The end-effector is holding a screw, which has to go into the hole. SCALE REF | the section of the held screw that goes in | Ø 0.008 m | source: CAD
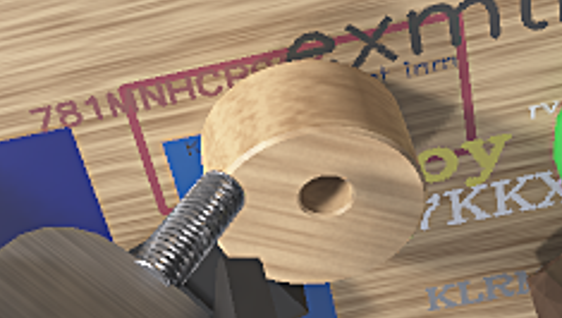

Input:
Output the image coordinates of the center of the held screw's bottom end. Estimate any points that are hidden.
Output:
[223, 190]
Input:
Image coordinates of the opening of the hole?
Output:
[326, 196]
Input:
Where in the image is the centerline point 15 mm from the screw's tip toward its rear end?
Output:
[173, 251]
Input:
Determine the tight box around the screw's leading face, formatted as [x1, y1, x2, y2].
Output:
[201, 169, 246, 210]
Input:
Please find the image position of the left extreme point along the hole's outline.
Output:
[300, 201]
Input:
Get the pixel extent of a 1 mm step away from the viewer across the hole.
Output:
4.2
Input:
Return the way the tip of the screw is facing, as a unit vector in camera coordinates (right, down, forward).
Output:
[0.56, -0.48, 0.67]
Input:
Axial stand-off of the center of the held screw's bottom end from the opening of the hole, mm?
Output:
14 mm
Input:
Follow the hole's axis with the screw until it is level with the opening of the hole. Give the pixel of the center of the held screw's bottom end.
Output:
[215, 130]
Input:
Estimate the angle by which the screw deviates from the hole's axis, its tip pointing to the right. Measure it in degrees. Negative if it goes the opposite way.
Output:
33
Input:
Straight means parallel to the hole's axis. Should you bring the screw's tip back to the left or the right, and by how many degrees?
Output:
The left, 33°
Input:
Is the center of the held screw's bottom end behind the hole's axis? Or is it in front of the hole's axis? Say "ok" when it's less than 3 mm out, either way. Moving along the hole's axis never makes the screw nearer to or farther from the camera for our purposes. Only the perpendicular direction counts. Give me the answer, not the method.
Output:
in front
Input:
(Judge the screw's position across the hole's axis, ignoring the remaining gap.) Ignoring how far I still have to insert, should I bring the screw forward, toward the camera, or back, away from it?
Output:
I should bring it back.
